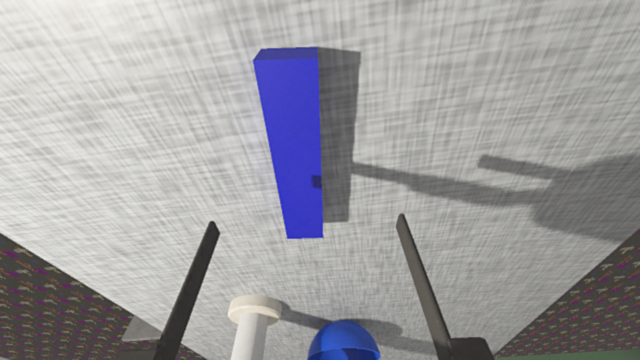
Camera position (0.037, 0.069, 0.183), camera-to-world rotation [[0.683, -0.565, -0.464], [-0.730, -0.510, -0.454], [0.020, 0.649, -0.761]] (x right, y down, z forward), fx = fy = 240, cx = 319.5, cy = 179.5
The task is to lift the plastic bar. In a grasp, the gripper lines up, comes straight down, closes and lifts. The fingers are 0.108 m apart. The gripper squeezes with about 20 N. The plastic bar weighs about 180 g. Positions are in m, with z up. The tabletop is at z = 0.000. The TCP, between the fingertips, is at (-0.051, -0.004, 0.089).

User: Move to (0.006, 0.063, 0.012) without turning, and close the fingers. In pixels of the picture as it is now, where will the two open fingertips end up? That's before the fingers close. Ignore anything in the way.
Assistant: (199, 35) and (376, 27)

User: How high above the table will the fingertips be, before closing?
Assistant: 0.012 m

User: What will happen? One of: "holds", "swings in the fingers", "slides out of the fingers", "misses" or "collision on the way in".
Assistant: misses
